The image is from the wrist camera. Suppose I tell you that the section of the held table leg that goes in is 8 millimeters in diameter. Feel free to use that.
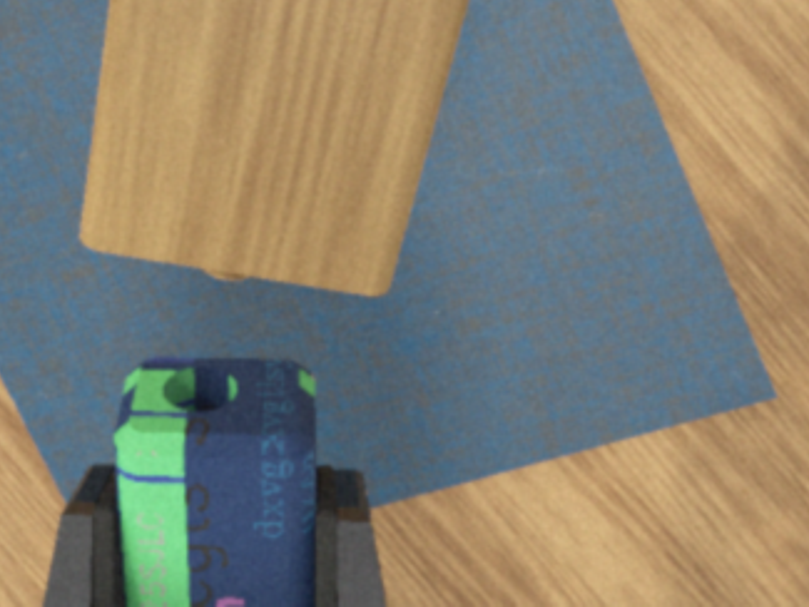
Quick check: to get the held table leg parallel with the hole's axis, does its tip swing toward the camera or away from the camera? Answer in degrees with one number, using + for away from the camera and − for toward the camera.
-12
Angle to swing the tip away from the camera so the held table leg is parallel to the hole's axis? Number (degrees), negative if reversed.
-12
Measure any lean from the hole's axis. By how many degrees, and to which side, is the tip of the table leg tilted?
10° to the left
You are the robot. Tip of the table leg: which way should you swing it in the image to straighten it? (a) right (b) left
a
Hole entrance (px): [199, 389]
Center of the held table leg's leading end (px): [227, 257]
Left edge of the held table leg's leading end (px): [193, 254]
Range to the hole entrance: 15.2 cm
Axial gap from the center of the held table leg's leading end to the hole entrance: 17.0 mm
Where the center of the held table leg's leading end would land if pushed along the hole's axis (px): [230, 387]
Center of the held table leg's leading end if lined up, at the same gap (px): [195, 259]
